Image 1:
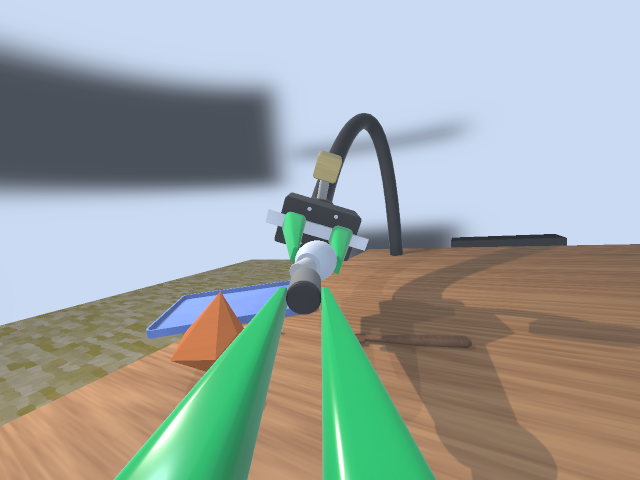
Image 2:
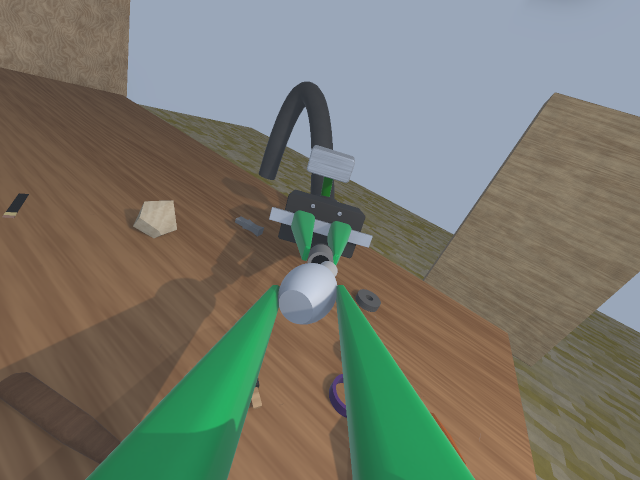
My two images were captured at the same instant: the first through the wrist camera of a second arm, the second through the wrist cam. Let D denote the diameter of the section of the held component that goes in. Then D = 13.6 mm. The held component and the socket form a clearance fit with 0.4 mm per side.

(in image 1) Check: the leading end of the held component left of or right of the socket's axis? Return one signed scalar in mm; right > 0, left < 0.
-6.0
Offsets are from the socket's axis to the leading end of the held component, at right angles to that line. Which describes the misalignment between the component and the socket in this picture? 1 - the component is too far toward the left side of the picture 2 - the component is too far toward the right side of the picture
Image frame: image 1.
1
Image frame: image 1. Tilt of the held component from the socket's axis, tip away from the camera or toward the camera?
toward
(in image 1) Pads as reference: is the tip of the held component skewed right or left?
left
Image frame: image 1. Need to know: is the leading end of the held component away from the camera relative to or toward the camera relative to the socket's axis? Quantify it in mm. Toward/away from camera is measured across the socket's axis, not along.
toward, 0.9 mm
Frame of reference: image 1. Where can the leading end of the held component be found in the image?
(298, 272)
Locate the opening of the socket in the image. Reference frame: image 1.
(305, 281)
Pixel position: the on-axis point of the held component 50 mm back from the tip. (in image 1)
(321, 257)
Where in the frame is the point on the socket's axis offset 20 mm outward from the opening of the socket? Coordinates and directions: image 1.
(307, 270)
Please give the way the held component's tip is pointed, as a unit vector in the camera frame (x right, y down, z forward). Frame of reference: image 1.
[-0.33, 0.15, -0.93]
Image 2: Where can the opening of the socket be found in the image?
(320, 264)
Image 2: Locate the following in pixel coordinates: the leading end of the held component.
(328, 269)
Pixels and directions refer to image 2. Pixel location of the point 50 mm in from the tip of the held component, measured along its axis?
(299, 302)
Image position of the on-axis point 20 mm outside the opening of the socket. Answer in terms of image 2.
(320, 274)
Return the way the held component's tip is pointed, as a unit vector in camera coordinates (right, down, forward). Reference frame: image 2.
[0.35, -0.26, 0.90]
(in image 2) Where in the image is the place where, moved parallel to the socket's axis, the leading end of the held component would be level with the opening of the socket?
(328, 264)
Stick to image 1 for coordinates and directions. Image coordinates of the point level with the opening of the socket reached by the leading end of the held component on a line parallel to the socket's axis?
(296, 279)
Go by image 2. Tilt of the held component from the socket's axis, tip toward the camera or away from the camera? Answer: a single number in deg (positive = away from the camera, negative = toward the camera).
0
